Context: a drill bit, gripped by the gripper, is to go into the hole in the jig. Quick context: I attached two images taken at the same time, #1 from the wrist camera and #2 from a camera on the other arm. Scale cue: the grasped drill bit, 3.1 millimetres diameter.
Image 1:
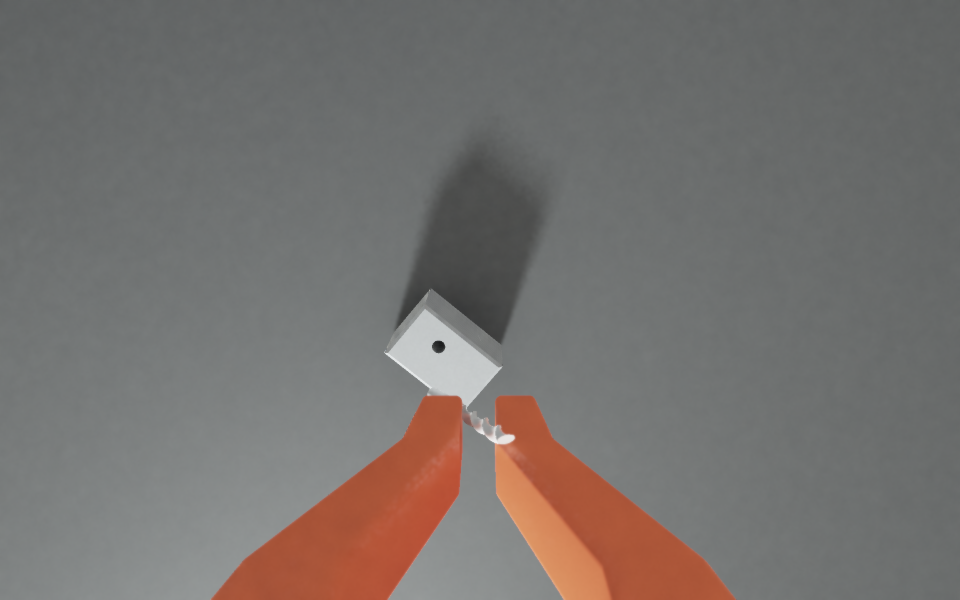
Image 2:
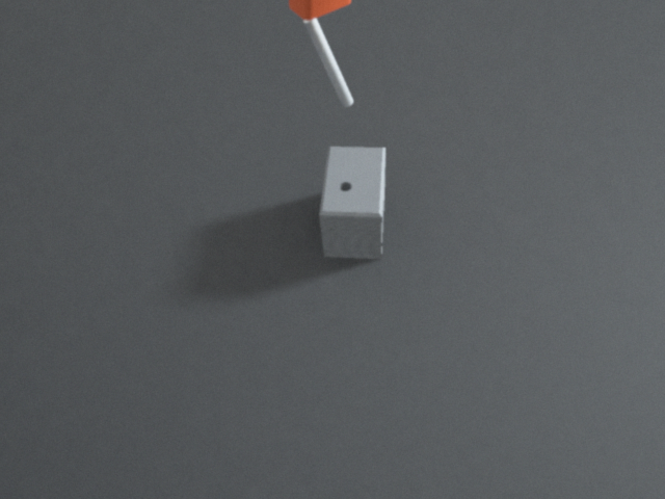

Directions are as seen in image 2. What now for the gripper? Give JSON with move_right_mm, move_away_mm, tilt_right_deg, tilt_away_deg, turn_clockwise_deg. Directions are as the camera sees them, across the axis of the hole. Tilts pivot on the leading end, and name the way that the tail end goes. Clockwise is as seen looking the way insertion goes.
{"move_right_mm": -2.0, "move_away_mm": -2.2, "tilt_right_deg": 19, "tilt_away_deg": -8, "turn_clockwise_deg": 0}
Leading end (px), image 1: (433, 393)
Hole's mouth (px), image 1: (438, 346)
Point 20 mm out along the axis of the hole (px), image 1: (433, 369)
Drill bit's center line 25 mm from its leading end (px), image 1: (459, 409)
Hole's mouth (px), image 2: (345, 186)
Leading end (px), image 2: (348, 104)
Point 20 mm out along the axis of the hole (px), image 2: (342, 137)
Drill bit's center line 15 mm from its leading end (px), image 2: (325, 54)
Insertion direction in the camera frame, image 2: [0.06, 0.58, 0.81]
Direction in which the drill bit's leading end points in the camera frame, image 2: [0.39, 0.63, 0.68]
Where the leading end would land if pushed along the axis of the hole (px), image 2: (351, 180)
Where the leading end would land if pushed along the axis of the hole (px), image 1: (441, 356)
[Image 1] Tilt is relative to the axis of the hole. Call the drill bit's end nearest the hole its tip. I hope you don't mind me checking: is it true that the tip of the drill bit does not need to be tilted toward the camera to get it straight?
No
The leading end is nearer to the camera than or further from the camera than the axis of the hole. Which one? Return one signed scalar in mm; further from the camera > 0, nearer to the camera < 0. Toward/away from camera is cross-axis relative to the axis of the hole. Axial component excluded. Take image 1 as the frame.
2.6
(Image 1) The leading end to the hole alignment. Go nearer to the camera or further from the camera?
Nearer
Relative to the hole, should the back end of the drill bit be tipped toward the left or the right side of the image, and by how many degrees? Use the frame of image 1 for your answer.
Toward the left side, 13 degrees
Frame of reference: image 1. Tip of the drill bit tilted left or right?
Left
